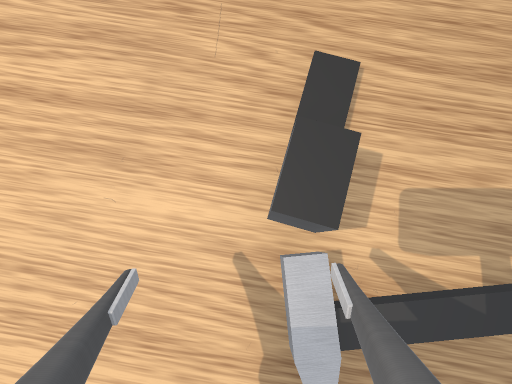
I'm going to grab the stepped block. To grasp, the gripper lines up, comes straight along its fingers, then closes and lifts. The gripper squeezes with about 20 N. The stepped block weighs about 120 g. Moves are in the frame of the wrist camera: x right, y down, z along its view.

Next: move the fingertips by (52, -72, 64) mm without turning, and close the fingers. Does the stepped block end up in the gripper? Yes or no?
Yes
